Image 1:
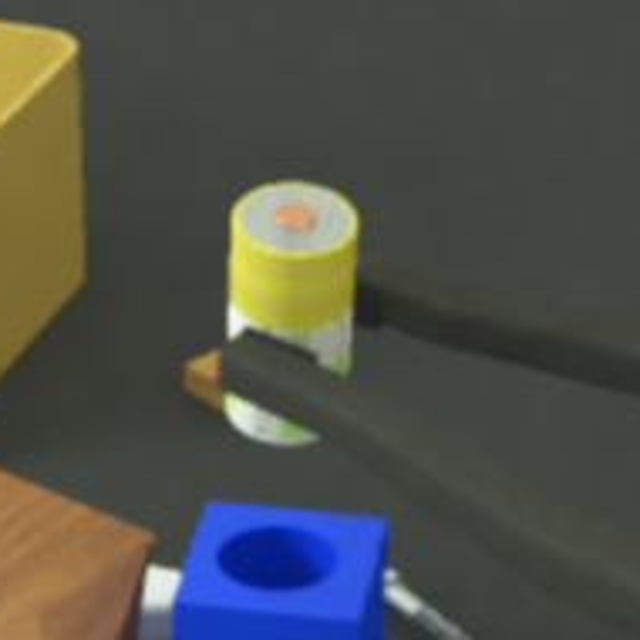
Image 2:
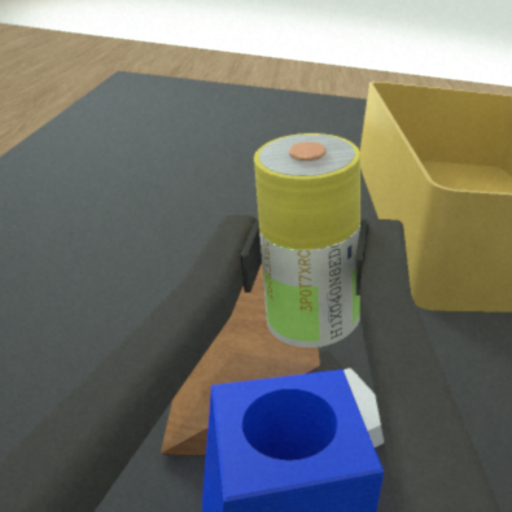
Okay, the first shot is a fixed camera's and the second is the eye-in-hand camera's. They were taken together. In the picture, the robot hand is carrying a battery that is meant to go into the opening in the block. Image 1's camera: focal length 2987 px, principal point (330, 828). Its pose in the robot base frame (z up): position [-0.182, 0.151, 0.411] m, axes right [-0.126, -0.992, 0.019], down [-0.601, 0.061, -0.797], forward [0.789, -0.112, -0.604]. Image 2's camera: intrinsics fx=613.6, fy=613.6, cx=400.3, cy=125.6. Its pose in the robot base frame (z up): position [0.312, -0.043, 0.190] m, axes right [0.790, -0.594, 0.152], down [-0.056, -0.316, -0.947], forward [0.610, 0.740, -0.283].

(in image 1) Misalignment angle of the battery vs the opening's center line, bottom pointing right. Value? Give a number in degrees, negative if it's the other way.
-2

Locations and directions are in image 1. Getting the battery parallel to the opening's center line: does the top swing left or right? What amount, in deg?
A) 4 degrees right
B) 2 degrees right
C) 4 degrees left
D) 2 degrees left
D

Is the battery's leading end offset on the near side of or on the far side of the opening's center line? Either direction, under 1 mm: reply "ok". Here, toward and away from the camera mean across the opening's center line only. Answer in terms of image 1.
Far side

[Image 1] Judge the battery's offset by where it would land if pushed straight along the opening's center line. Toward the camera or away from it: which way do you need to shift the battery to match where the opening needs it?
Toward

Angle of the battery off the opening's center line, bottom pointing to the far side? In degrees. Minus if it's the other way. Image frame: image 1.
10

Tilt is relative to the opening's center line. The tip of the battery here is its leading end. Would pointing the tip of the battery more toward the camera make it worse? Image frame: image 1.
No

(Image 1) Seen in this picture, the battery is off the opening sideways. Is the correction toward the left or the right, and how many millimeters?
Toward the left, 1.5 mm

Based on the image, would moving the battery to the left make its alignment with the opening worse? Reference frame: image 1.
No
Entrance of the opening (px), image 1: (277, 558)
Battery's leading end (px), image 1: (285, 407)
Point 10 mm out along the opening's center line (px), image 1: (278, 520)
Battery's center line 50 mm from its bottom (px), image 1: (295, 218)
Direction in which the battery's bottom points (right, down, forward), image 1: [-0.05, 0.69, 0.73]
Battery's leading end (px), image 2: (314, 315)
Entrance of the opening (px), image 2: (290, 422)
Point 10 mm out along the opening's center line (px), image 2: (293, 394)
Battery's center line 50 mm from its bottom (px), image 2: (307, 153)
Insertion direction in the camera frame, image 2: [-0.15, 0.95, 0.28]
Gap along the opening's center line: 37.4 mm
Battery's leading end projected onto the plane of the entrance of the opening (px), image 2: (300, 423)
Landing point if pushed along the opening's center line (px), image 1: (284, 552)

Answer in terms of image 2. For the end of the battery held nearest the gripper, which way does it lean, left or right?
left

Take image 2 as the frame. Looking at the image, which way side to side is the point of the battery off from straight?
Right
